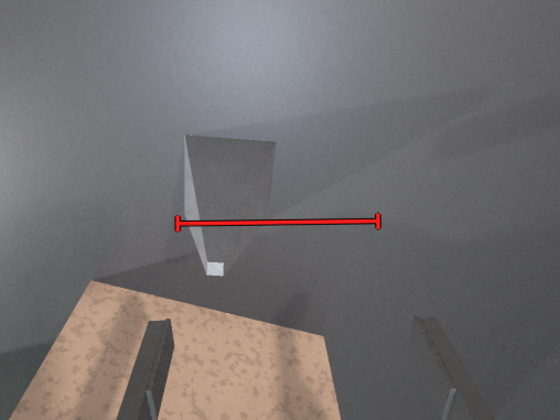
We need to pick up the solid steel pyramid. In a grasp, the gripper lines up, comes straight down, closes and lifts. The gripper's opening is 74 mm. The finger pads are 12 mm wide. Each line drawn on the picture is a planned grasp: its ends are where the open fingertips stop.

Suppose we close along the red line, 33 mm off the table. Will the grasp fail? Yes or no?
No
